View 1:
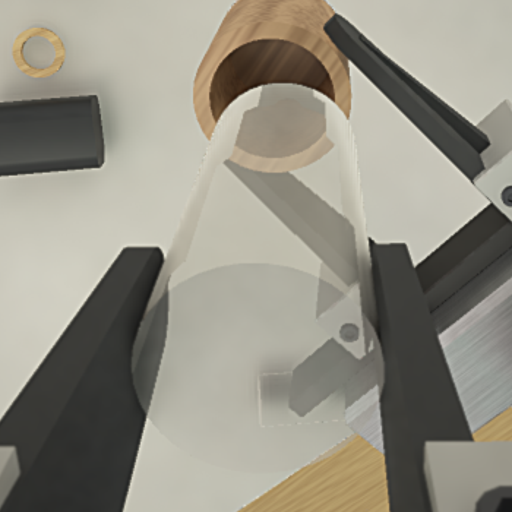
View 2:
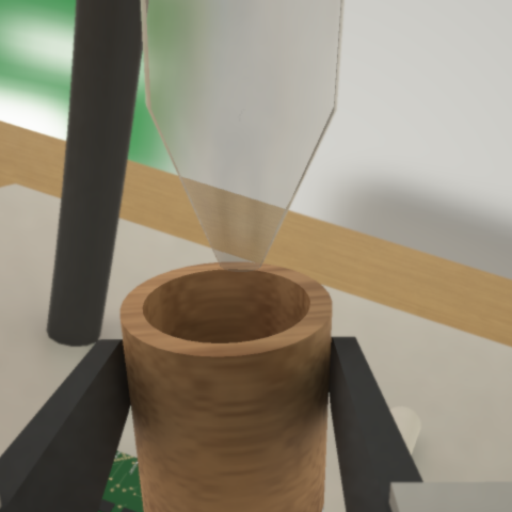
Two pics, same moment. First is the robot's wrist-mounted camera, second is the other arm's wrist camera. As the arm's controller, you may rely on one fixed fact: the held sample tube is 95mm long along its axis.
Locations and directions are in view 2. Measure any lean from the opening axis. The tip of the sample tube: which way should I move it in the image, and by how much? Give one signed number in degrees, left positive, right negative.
-2.0°
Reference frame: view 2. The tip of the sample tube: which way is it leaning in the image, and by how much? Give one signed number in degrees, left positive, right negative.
2.0°
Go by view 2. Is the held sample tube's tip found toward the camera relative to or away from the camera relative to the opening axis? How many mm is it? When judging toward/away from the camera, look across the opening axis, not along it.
Toward, 3 mm
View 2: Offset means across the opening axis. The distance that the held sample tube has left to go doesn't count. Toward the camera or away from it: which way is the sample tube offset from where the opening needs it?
Toward
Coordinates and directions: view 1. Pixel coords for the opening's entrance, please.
[272, 100]
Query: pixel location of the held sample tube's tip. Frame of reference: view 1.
[288, 113]
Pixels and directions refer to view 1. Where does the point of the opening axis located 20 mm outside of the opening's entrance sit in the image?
[266, 131]
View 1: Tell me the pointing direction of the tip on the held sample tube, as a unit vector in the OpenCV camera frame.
[0.00, -0.37, 0.93]
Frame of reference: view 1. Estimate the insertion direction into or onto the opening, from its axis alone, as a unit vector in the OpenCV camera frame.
[0.01, -0.41, 0.91]
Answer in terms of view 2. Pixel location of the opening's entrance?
[227, 301]
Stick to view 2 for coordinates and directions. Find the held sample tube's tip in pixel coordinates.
[240, 264]
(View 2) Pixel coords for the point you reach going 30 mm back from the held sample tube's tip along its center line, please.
[242, 72]
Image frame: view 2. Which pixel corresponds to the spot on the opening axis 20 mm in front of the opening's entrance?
[222, 190]
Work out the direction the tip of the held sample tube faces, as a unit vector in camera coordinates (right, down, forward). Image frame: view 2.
[-0.02, 0.92, 0.38]
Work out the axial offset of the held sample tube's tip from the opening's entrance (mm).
8 mm
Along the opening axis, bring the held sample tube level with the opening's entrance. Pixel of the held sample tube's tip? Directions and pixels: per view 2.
[241, 309]
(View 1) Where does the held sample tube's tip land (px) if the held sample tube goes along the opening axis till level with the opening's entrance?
[290, 101]
